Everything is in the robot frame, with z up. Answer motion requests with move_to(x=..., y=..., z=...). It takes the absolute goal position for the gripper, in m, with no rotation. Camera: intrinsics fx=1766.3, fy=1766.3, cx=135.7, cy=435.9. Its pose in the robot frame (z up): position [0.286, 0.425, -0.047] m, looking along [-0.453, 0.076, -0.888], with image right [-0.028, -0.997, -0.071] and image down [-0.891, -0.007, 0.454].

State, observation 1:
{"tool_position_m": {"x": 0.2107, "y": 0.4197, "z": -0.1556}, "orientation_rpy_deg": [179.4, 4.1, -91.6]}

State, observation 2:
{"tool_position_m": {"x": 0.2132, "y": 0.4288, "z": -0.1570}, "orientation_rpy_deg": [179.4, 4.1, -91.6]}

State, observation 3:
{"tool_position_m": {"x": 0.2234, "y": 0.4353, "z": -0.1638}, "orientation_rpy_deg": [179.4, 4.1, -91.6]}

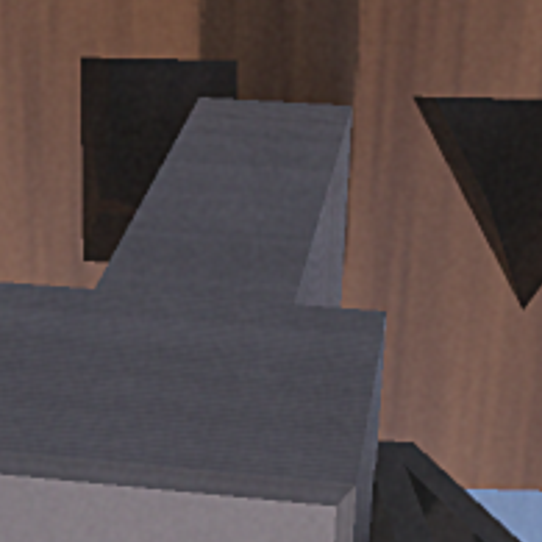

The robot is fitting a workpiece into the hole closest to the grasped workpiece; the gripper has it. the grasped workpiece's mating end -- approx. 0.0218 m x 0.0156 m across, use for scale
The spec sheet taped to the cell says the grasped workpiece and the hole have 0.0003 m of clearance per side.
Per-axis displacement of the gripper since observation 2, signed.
{"x": 0.0102, "y": 0.0065, "z": -0.0068}
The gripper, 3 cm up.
move_to(x=0.2234, y=0.4353, z=-0.1338)
